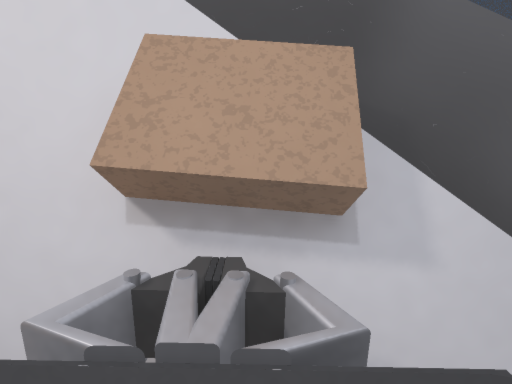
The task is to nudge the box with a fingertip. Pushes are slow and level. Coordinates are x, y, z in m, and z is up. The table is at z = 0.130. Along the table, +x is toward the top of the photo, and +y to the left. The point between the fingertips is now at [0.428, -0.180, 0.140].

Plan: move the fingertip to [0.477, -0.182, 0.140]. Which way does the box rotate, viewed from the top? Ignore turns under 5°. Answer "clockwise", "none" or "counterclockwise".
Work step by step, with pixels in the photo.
The push goes from [219, 284] to [232, 168].
In the photo, it goes mostly up.
The center of mass is at [239, 121]. Projected to the push's height, it's at [240, 127].
The push's line passes through the center of mass.
Pushing up, through the center of mass, slides it with almost no turn.
Answer: none

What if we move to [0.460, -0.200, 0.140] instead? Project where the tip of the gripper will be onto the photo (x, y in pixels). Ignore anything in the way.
[272, 204]

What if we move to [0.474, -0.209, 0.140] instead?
[292, 173]
